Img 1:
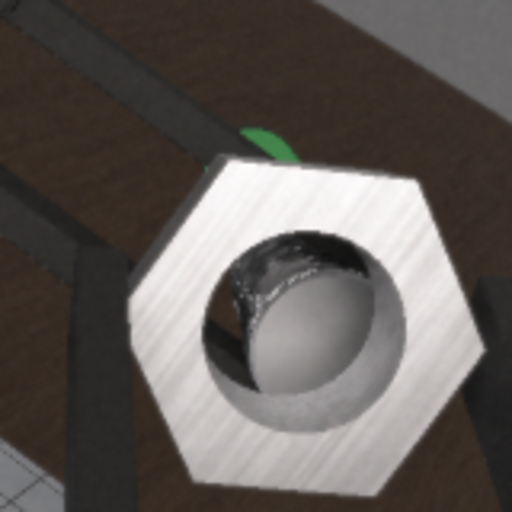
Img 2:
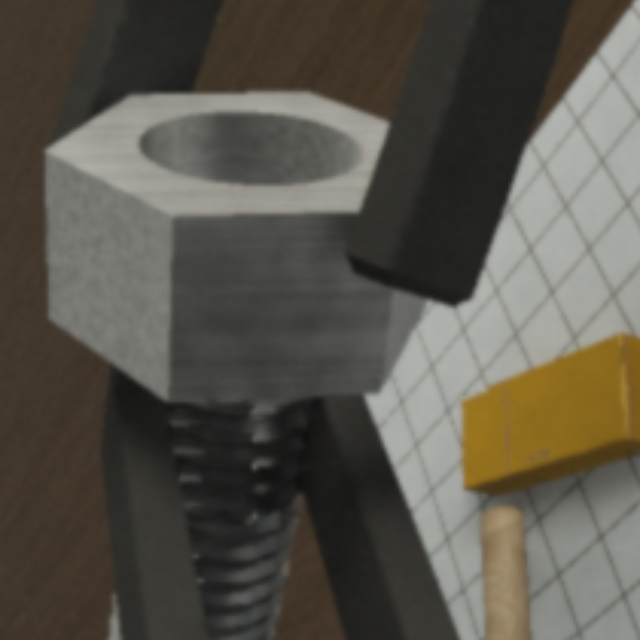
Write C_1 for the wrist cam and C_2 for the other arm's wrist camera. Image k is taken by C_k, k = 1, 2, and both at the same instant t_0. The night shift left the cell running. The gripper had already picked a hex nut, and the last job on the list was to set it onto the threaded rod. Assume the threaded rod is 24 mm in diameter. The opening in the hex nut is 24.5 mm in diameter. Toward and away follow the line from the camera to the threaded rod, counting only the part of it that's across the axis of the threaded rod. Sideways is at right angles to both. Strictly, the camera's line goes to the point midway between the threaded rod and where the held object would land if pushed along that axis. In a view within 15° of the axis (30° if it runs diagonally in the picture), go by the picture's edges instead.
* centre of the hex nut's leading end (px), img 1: [284, 306]
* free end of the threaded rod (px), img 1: [330, 351]
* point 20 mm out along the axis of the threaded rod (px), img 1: [350, 395]
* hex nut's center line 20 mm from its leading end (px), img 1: [304, 333]
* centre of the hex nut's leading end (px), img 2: [243, 314]
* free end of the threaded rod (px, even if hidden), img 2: [238, 331]
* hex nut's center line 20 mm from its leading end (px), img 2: [251, 148]
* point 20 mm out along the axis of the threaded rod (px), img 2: [259, 180]
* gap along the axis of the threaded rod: 7.5 mm
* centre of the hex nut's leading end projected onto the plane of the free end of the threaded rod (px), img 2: [234, 371]
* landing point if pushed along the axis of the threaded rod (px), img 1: [279, 292]
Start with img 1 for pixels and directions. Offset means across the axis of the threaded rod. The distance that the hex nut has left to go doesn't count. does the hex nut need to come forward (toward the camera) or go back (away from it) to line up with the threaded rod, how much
back, 10.8 mm
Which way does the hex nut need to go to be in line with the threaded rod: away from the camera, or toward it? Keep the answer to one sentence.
It needs to go away from the camera.
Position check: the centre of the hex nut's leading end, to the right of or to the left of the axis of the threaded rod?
left
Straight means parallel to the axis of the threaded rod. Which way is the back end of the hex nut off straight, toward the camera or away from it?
Toward the camera, by 4°.
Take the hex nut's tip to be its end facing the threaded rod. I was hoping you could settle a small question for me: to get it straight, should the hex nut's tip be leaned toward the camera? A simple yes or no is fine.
Yes
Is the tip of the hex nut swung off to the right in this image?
No.
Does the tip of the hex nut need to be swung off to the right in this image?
Yes.
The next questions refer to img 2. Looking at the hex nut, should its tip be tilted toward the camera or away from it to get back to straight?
toward
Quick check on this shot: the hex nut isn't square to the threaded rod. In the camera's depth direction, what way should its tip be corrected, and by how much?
Toward the camera, 3°
